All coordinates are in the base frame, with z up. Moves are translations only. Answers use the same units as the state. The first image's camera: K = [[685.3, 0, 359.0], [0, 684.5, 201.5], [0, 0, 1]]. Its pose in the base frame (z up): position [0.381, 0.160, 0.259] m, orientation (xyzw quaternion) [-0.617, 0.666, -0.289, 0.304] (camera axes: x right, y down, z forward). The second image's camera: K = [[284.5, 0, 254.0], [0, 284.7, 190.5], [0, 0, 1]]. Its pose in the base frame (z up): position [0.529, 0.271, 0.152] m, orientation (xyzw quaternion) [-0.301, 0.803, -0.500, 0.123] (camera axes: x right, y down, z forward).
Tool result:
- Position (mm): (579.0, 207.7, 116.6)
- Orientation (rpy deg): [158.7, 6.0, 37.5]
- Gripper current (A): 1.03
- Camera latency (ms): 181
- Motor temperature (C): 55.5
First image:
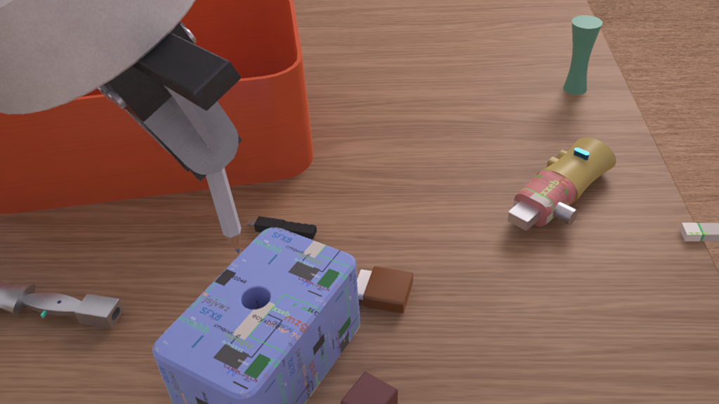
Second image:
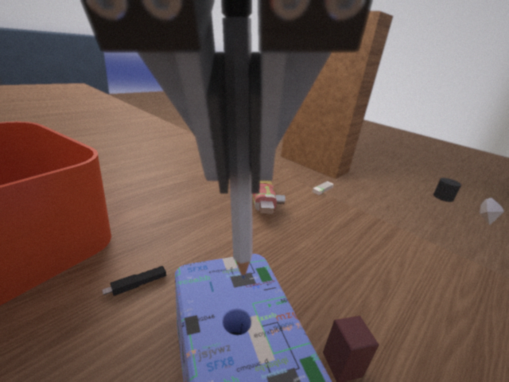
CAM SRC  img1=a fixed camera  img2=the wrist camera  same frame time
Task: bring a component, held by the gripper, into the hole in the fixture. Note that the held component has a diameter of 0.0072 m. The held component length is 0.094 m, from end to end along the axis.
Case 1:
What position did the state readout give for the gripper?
(579.0, 207.7, 116.6)
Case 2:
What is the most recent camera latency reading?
181 ms
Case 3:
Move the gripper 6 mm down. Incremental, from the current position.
(0.0, 0.0, -6.0)
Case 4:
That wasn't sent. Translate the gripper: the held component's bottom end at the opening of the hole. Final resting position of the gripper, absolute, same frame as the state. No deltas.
(581.2, 205.4, 87.6)
